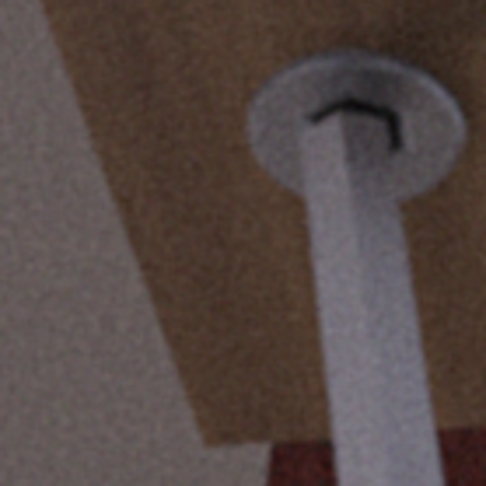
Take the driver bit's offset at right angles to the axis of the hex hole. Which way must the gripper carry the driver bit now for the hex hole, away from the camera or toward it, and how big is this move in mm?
Away from the camera, 2 mm.
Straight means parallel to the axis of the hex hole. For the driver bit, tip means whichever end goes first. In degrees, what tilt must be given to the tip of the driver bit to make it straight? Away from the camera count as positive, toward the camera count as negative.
+4°
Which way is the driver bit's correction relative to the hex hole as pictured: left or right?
Right
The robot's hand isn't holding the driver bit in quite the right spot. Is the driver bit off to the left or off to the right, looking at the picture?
It's off to the left.
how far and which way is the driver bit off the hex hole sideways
1 mm left
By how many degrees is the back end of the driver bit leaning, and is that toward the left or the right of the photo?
10°, toward the right.
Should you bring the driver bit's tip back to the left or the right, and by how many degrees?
The right, 10°
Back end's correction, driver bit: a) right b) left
b
